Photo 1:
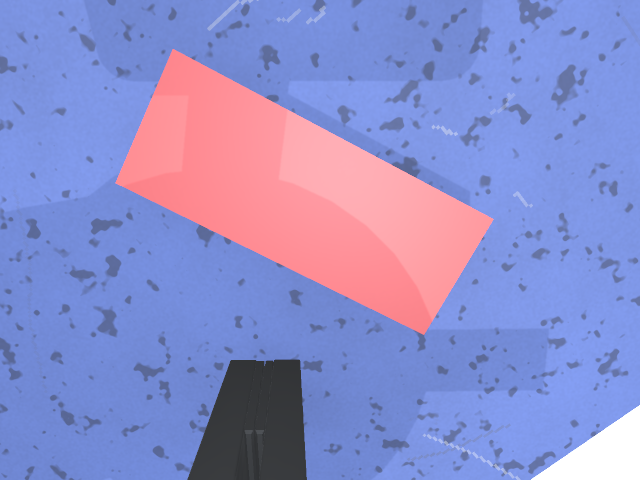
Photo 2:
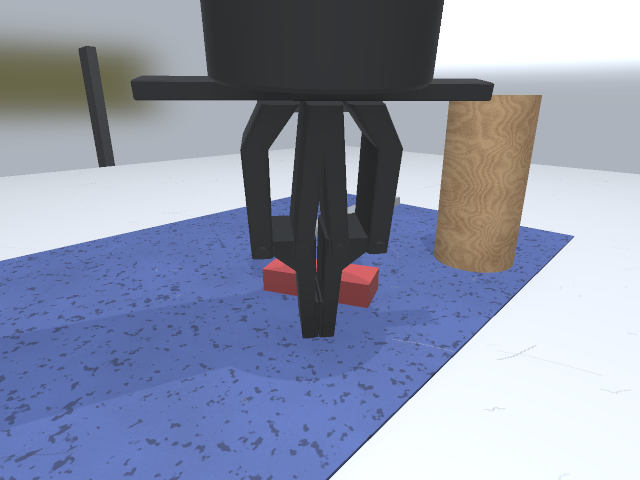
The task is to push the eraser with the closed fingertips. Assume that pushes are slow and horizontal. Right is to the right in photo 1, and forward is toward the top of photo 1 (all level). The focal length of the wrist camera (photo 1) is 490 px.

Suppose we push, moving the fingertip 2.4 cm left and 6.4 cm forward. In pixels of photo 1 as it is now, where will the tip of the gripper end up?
[121, 72]

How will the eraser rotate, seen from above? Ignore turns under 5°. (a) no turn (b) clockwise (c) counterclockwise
b

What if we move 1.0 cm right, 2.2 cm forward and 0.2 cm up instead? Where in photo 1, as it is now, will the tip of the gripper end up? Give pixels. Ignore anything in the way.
[316, 307]

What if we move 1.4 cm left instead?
[196, 407]
